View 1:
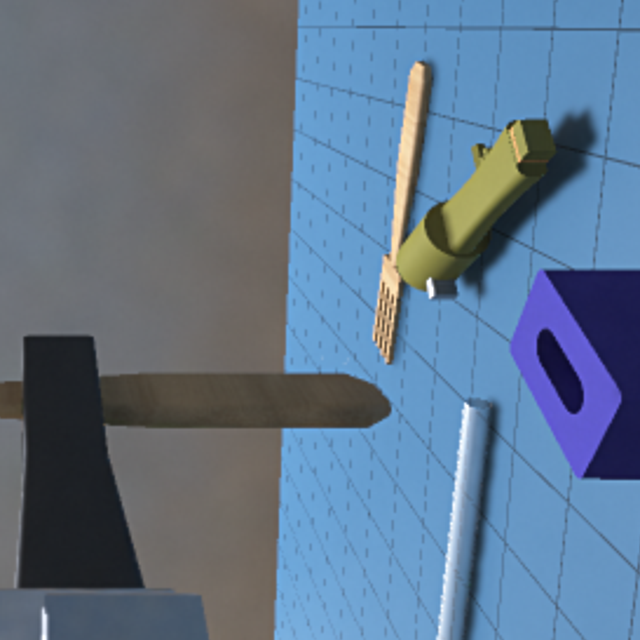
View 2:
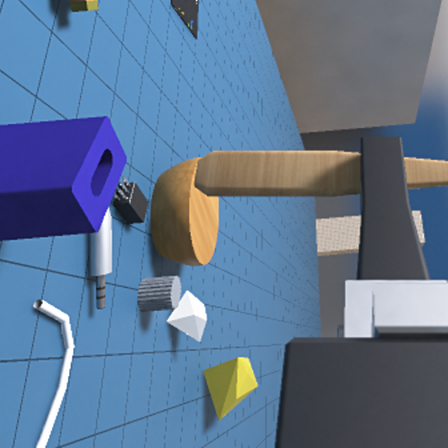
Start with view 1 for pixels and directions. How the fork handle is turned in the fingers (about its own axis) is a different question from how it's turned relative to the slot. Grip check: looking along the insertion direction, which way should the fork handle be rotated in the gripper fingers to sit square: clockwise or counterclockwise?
Clockwise
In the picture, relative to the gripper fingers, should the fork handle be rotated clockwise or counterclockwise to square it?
It should be rotated clockwise.
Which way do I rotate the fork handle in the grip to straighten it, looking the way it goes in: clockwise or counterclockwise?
clockwise
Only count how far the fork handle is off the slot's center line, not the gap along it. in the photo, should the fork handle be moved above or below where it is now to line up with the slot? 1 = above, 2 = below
1
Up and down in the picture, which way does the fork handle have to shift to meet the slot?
Up
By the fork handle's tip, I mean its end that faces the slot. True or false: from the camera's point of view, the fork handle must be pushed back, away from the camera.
True
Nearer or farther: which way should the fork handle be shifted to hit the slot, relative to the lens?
Farther
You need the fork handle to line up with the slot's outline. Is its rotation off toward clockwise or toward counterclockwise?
It's off toward counterclockwise.
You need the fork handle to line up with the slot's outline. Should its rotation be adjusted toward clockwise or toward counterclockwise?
It should be adjusted toward clockwise.
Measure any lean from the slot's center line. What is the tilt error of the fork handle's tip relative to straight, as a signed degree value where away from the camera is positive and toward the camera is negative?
+5°
